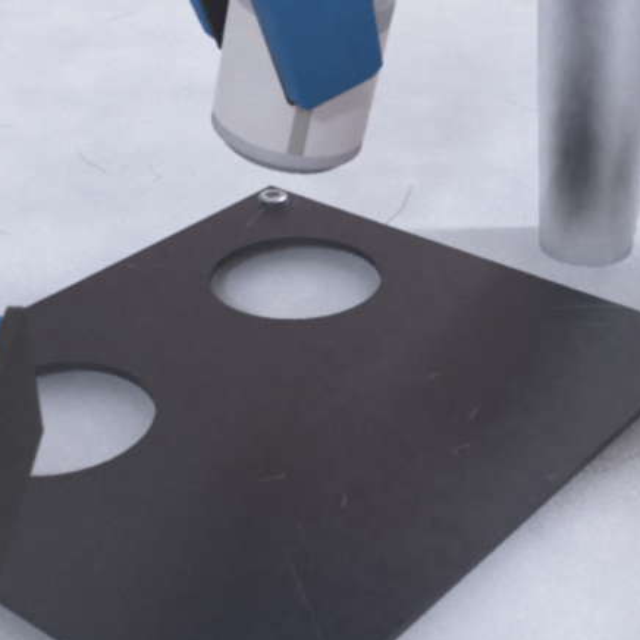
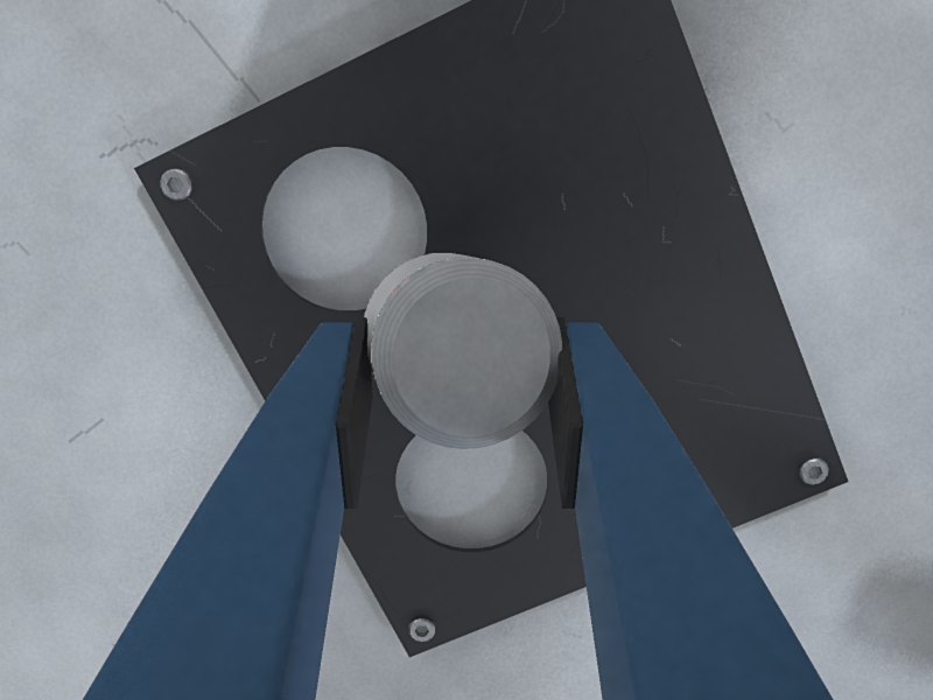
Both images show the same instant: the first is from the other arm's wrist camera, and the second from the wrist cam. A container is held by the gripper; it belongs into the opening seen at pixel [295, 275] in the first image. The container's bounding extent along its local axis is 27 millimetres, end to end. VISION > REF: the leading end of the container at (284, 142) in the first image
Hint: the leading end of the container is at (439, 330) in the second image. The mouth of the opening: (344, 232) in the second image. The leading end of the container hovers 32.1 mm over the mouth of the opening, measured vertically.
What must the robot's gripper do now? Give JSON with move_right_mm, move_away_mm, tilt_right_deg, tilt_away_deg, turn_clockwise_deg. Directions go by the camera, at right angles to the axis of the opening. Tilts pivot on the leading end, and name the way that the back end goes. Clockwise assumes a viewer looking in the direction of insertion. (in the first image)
{"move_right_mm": 1.0, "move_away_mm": 19.3, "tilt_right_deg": -12, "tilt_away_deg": 5, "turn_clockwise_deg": 0}
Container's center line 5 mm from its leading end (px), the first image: (290, 111)
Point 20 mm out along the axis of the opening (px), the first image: (291, 165)
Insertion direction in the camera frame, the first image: [0.01, 0.85, 0.52]
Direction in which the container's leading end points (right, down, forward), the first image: [-0.20, 0.79, 0.57]
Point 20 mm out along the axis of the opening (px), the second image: (326, 253)
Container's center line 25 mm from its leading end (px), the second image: (469, 355)
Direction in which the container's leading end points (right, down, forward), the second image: [-0.16, -0.13, 0.98]
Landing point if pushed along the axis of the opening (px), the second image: (444, 280)
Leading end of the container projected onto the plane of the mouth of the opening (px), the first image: (291, 334)
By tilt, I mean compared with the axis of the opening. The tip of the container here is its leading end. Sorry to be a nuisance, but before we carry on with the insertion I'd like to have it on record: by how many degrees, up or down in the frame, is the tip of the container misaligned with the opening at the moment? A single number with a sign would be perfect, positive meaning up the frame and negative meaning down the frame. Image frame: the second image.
-9°
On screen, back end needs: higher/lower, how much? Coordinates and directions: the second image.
Lower, 9°
